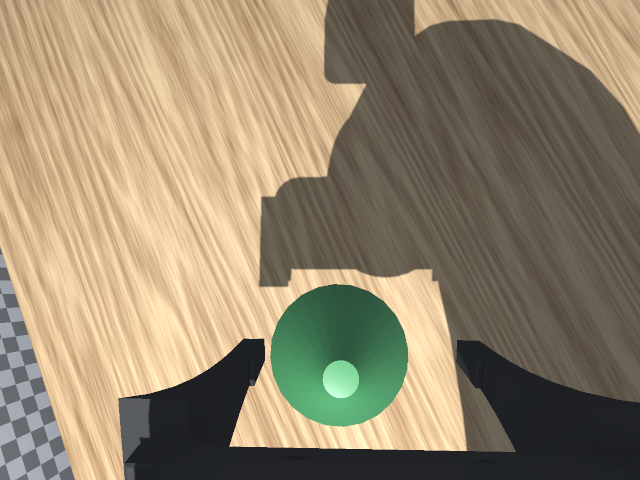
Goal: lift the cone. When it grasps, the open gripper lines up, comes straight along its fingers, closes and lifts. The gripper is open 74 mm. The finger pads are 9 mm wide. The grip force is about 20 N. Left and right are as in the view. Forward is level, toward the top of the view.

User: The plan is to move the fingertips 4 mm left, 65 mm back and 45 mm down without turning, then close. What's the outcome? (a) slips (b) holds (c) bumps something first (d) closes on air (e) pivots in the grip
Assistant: d

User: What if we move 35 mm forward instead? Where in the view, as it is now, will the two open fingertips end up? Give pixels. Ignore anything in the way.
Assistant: [266, 260] and [451, 260]

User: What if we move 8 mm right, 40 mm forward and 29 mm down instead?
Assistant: [295, 254] and [449, 254]

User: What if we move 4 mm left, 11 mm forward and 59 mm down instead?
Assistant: [278, 311] and [412, 312]

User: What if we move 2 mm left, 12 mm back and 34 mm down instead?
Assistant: [274, 363] and [429, 364]
